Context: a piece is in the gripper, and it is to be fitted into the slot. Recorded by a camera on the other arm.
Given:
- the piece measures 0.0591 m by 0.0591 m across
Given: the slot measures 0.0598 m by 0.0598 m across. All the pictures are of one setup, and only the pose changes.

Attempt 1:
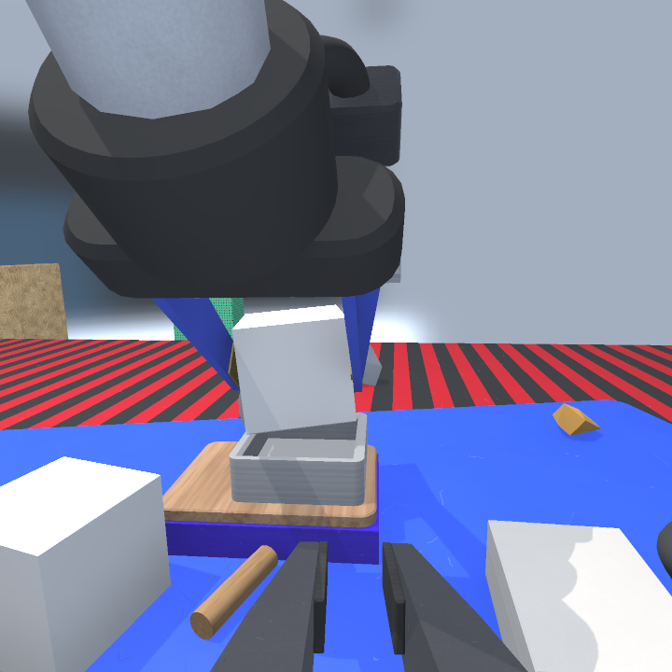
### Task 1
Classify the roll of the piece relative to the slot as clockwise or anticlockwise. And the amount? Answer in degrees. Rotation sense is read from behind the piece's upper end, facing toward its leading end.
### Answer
Anticlockwise, 10 degrees

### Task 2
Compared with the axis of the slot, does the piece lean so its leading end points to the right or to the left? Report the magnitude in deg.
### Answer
Right, 4 degrees

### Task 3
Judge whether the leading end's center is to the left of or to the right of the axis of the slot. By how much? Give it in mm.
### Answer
Left, 1.9 mm

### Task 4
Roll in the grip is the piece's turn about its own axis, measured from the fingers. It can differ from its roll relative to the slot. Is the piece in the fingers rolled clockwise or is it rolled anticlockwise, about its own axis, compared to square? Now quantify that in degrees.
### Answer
Anticlockwise, 10 degrees

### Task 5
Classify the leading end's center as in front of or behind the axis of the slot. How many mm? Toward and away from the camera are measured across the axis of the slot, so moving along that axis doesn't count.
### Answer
Behind, 6.6 mm
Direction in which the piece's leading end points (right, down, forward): [0.09, 0.98, 0.18]

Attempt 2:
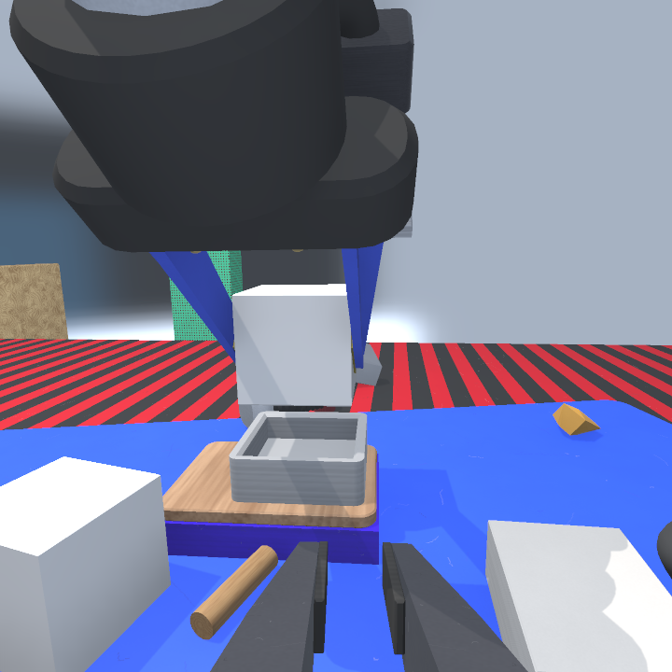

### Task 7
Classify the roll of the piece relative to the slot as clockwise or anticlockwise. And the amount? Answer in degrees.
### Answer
0 degrees

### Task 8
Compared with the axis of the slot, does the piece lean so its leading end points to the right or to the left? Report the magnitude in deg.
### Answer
0 degrees

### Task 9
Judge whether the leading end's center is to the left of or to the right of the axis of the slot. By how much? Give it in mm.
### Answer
Left, 0.1 mm

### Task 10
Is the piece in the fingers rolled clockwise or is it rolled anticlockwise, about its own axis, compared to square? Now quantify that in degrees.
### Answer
0 degrees

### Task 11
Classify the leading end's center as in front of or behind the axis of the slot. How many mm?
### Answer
0.0 mm
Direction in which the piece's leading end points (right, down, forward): [0.02, 0.98, 0.19]

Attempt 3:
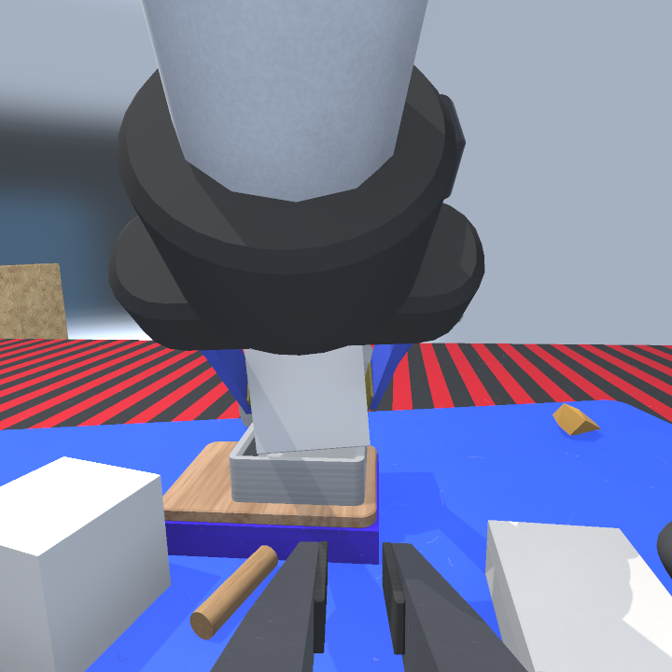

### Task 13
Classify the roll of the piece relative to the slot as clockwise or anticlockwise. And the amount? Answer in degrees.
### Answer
Anticlockwise, 4 degrees

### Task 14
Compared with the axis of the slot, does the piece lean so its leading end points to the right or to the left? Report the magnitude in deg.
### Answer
Right, 4 degrees

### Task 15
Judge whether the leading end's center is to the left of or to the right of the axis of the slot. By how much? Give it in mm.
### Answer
Right, 7.0 mm

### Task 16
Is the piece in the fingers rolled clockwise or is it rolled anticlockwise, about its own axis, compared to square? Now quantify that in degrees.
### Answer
Clockwise, 4 degrees

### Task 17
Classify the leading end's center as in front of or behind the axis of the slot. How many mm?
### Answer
In front, 2.8 mm
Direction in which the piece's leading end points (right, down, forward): [0.09, 0.98, 0.16]
